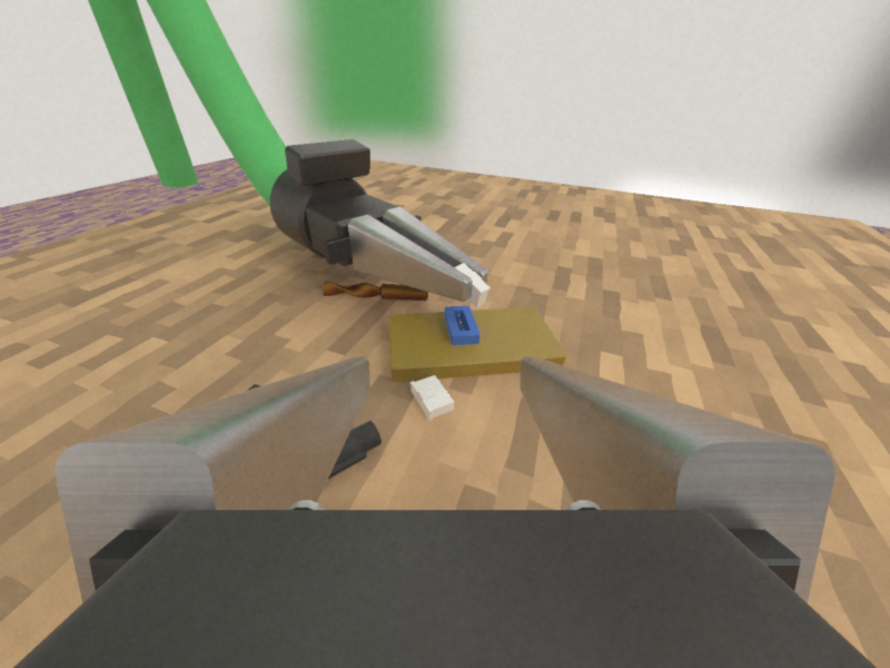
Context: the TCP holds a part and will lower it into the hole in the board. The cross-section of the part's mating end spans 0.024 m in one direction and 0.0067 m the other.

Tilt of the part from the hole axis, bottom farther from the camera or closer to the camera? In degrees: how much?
farther, 17°
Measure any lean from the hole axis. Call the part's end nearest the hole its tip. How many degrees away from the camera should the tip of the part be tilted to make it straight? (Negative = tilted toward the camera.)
-17°
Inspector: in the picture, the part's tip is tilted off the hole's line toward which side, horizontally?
Left
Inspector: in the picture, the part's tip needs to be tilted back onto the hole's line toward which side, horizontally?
Right
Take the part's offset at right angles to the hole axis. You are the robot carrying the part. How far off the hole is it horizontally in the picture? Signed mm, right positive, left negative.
+3 mm
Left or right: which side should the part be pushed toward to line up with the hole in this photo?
left
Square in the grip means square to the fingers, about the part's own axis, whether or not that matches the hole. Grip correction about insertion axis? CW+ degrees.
-6°
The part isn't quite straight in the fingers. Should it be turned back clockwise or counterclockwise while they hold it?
It should be turned back counterclockwise, 6 degrees.
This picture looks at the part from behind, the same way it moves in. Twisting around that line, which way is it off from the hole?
Counterclockwise.
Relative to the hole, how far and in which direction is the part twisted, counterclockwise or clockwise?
It's twisted 30° counterclockwise.
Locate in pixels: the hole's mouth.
(461, 320)
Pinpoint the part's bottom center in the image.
(468, 294)
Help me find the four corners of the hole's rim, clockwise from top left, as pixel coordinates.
(453, 310), (463, 310), (470, 330), (459, 330)
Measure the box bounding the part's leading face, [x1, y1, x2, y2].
[453, 281, 484, 308]
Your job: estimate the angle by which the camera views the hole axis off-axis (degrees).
56°
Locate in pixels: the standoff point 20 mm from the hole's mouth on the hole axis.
(463, 294)
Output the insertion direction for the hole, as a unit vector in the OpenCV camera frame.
[-0.04, 0.80, 0.60]
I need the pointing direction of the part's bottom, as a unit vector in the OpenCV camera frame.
[-0.08, 0.58, 0.81]
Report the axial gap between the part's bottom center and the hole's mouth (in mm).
19 mm
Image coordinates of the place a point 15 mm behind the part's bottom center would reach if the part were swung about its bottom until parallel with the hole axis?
(470, 273)
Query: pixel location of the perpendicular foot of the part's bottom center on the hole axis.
(463, 295)
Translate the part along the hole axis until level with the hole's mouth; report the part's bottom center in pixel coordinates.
(466, 319)
